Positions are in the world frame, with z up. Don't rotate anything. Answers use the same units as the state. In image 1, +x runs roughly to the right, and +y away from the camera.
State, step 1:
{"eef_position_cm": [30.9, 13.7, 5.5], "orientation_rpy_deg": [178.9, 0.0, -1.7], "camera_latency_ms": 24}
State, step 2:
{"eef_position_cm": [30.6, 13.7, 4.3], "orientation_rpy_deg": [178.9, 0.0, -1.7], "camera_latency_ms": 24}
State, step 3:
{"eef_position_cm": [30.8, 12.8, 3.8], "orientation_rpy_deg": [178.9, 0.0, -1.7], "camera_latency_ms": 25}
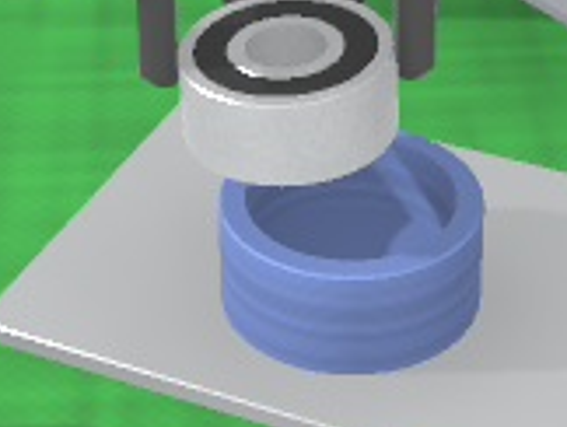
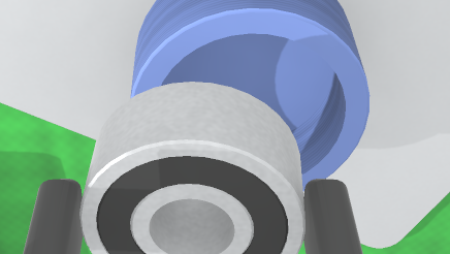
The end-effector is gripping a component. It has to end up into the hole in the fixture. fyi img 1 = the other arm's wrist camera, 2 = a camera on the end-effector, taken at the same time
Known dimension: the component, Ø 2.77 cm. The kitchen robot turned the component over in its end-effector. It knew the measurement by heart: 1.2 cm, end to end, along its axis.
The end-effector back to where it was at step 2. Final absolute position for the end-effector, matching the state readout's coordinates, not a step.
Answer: [30.6, 13.7, 4.3]
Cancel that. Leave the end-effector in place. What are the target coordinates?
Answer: [30.8, 12.8, 3.8]
